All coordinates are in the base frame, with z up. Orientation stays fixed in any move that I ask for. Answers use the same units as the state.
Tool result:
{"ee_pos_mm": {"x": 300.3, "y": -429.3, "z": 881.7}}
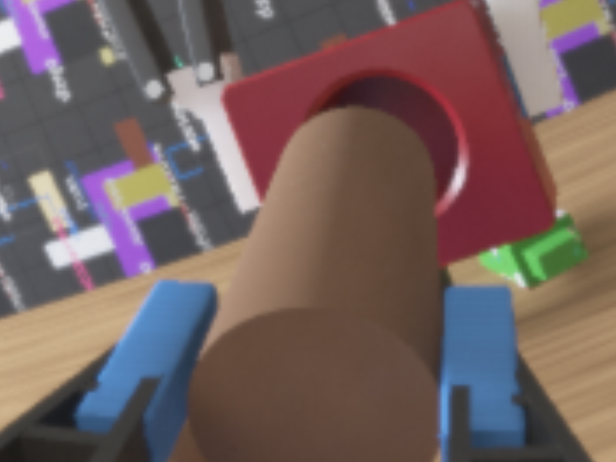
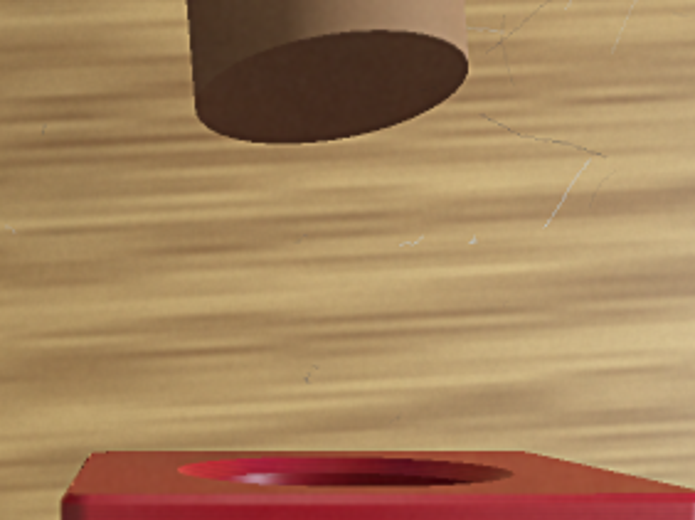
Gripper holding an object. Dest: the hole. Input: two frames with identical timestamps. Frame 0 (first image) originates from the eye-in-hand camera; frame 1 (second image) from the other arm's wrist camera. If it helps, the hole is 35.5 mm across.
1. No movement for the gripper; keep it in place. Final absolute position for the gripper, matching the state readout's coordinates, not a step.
{"x": 300.3, "y": -429.3, "z": 881.7}
